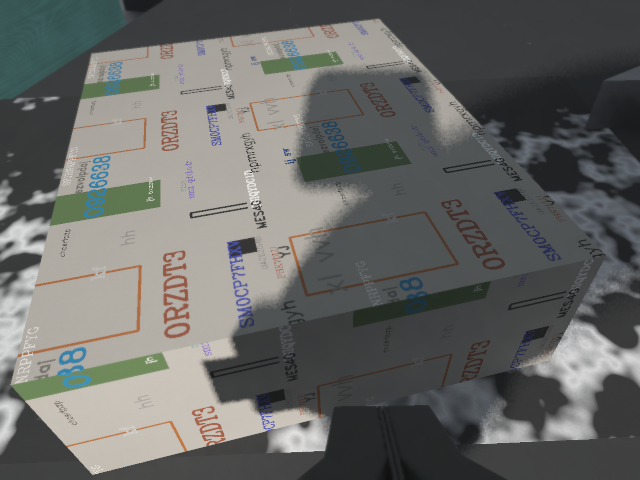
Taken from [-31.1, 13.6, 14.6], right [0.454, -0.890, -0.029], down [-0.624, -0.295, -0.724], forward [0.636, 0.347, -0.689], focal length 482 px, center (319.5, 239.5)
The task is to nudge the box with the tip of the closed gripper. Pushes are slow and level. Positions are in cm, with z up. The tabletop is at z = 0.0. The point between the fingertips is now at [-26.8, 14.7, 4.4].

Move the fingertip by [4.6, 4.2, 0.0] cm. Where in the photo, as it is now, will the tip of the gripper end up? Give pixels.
[308, 250]

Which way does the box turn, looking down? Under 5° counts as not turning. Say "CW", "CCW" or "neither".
neither

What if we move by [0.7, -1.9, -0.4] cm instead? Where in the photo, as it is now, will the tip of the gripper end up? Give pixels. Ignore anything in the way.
[476, 469]

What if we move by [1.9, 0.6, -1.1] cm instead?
[384, 390]

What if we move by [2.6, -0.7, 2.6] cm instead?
[469, 291]

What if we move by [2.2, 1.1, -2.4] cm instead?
[370, 398]
